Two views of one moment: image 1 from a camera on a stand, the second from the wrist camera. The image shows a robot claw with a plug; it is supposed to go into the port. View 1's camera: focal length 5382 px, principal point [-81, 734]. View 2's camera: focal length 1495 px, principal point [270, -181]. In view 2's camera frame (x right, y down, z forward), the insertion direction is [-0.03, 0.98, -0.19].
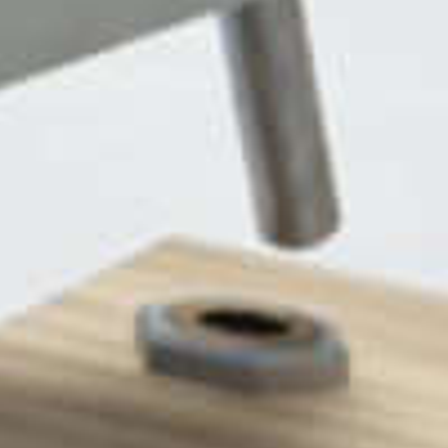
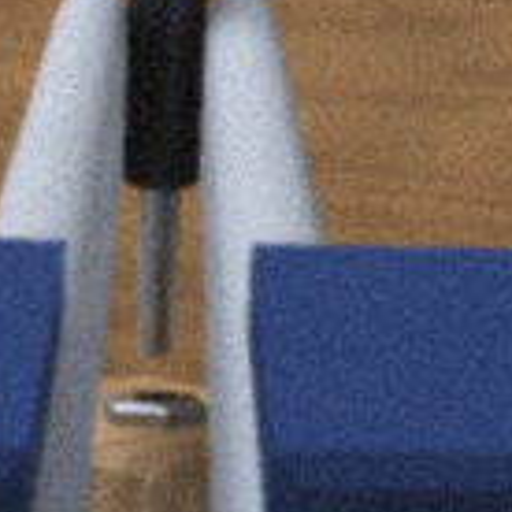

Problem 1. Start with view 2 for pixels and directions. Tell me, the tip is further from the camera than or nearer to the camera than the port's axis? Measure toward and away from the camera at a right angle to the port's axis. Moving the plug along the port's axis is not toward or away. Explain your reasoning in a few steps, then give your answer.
View 2: tip at [154, 351], port at [155, 397]
View 1: tip at [302, 240], port at [244, 323]
Let g be the gap along the axis, d the offset away from view 2's camera, and s the offset to the right in view 2
s ≈ -0.3 mm
In view 2 it looks 4.2 mm out along the axis: 0.98 g + 0.18 d = 4.2
In view 1 it looks 2.2 mm across the axis (right is positive): 0.88 d + 0.48 s = 2.2
Solving: g = 3.8 mm, d = 2.7 mm
=> Further
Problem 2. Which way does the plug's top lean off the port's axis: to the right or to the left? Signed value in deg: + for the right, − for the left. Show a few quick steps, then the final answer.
Tip at [154, 351]
30 mm back along its center line: [165, 55]
If it were straight, that would be at [167, 43]
The difference has a component of 1.1 px to the left
At about 10.15 px/mm, that's 1.1 / 10.15 = 0.1 mm
Its top leans asin(0.1 / 30) = 0° that way
=> 0
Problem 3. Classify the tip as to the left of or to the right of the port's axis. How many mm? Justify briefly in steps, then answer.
Tip at [154, 351], port at [155, 397]
Gap along the axis ≈ 3.8 mm
Pushed straight in, it lands at [152, 392]
Its miss has a component of 3.4 px to the left
Scale that way ≈ 10.34 px/mm
Offset = 3.4 / 10.34 = 0.3 mm
=> Left, 0.3 mm
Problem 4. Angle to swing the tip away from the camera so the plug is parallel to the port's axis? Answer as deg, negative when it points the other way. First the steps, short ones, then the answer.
If it were straight, the plug would be seen about 81° from end-on
It's seen about 62° from end-on
Its top leans 81 - 62 = 19° nearer to the camera, so its tip points further from the camera
=> -19
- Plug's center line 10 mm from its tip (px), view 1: [264, 37]
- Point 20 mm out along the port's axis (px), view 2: [164, 183]
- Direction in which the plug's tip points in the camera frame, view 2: [-0.05, 0.99, 0.14]
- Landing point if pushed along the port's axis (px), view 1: [292, 319]
